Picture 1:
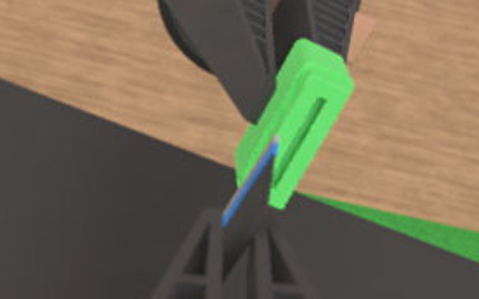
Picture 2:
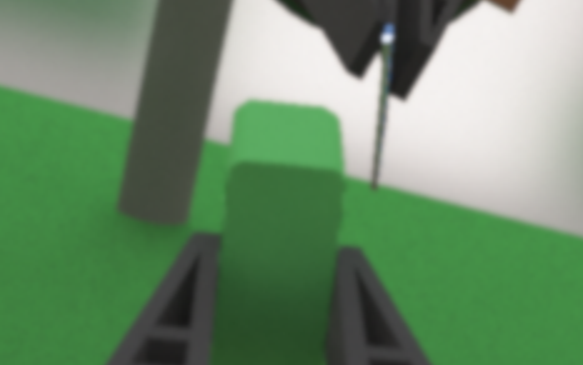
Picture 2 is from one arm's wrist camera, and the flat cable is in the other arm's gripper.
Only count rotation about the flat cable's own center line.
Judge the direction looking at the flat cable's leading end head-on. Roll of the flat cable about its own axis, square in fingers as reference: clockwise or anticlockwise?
Anticlockwise
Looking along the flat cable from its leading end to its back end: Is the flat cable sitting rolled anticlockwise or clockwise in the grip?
Anticlockwise
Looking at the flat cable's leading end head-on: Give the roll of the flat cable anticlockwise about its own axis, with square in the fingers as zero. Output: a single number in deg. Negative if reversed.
+24
